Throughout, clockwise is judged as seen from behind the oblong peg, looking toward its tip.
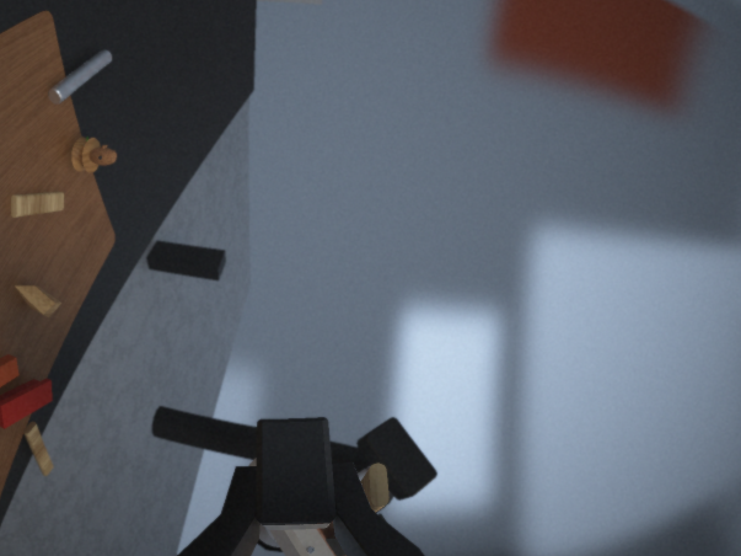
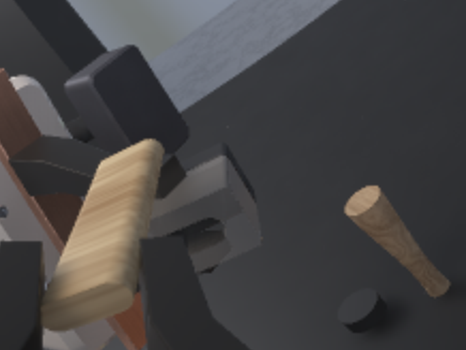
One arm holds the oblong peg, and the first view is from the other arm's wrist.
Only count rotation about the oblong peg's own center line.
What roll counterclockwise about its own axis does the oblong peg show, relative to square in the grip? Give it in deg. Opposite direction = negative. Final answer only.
30
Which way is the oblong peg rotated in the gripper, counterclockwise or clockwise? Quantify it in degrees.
30° counterclockwise
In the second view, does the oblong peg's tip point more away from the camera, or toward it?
Away
